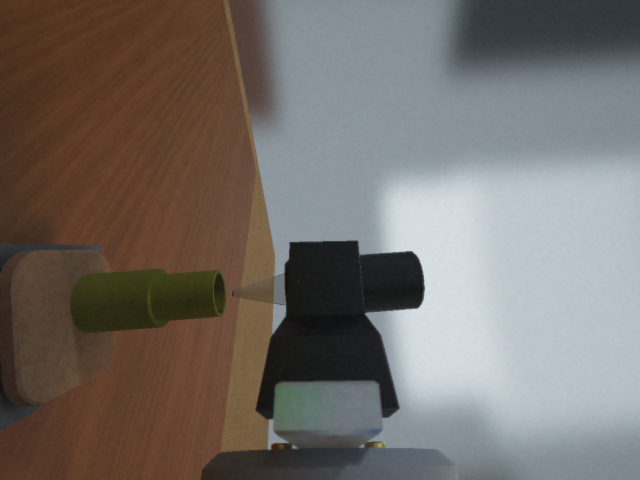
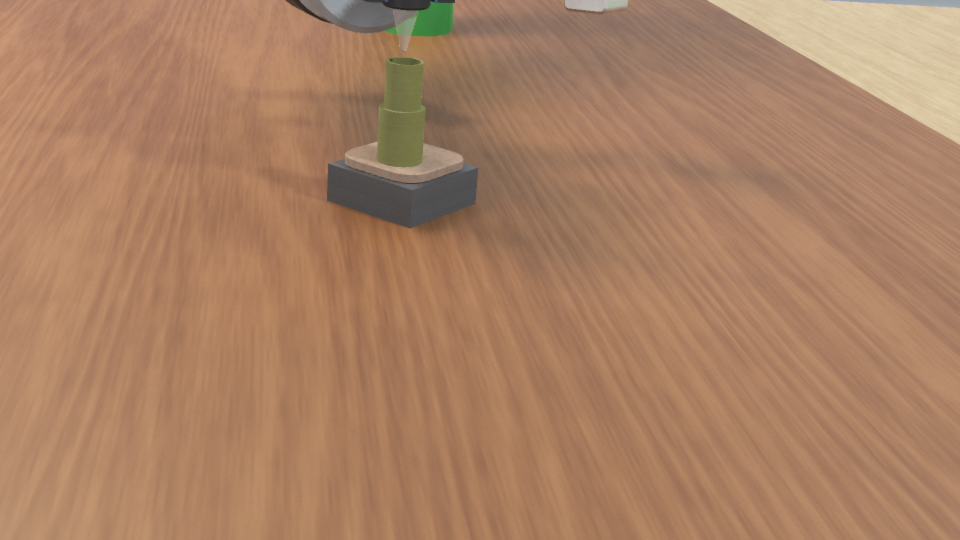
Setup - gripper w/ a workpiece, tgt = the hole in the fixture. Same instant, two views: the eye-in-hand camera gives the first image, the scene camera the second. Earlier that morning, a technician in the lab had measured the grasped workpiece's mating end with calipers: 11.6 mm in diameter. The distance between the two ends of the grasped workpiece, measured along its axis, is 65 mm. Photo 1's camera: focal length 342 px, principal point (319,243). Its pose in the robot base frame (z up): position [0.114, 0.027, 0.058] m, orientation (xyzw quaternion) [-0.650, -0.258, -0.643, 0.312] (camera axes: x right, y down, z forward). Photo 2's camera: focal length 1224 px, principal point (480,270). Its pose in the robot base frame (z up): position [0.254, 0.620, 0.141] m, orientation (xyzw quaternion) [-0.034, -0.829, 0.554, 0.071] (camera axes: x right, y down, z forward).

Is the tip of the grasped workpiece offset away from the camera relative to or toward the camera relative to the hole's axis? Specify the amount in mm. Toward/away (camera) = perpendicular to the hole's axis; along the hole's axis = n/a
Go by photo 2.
0 mm
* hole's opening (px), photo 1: (219,293)
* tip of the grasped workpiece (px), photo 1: (232,293)
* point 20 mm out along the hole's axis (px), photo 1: (277,288)
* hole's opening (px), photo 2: (405,61)
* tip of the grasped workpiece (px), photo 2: (403,51)
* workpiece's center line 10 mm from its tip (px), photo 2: (404,27)
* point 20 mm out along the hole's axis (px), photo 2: (407,14)
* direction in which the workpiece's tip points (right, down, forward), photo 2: [-0.08, 0.92, 0.38]
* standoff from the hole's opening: 4 mm
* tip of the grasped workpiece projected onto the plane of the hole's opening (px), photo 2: (402,61)
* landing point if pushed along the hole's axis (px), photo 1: (220,294)
